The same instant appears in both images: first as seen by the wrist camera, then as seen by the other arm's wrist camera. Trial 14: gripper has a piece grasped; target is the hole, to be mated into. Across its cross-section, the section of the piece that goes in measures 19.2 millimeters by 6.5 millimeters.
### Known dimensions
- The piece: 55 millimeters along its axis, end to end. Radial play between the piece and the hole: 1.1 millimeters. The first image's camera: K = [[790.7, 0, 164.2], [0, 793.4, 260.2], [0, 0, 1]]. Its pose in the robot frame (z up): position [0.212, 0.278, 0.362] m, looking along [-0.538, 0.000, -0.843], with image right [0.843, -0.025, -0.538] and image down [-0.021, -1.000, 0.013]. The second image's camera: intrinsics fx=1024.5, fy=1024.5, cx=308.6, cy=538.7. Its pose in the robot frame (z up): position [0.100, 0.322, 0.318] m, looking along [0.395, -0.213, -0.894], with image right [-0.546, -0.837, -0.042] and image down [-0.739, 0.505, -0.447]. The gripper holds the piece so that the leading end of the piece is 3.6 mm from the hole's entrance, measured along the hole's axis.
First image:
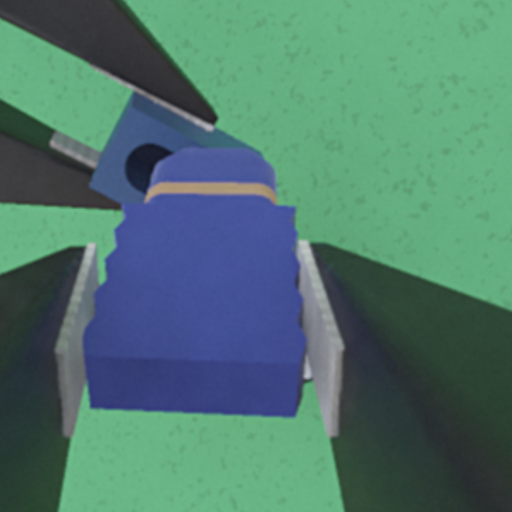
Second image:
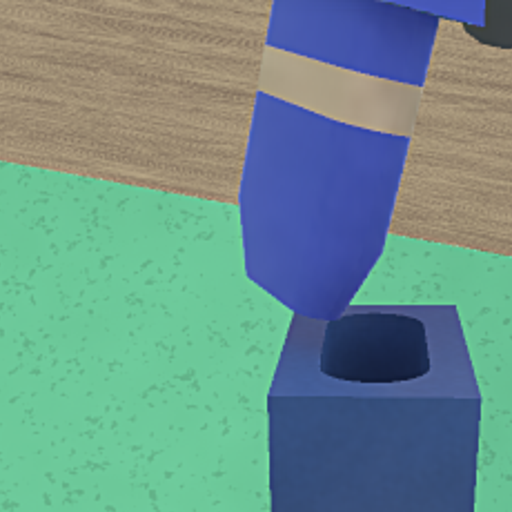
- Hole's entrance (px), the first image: (183, 186)
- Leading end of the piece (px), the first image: (216, 160)
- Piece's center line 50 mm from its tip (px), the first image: (194, 354)
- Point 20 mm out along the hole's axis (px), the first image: (186, 222)
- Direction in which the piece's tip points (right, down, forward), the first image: [0.10, -0.53, 0.84]
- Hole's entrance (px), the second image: (374, 344)
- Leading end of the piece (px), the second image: (291, 295)
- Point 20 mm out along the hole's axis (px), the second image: (379, 82)
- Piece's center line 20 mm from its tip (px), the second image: (345, 36)
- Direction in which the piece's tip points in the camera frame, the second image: [-0.21, 0.87, 0.44]
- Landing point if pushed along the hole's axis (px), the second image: (292, 337)
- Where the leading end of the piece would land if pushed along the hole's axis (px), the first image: (214, 155)
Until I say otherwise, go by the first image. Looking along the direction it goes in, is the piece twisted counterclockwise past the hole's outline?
Yes.
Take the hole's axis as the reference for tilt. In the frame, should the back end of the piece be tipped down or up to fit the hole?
up
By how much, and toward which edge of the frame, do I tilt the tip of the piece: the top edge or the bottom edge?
11.3° toward the bottom edge
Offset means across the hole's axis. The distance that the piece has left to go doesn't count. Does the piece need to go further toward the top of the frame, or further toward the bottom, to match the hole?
Further toward the bottom
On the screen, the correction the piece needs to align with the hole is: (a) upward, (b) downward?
(b) downward
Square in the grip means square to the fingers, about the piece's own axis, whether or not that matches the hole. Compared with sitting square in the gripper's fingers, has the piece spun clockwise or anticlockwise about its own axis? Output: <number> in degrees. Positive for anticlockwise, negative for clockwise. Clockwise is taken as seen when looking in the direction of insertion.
0.3
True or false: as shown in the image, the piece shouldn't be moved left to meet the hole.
False
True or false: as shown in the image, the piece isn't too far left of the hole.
True
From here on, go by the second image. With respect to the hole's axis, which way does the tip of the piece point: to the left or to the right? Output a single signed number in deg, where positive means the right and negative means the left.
-12.7
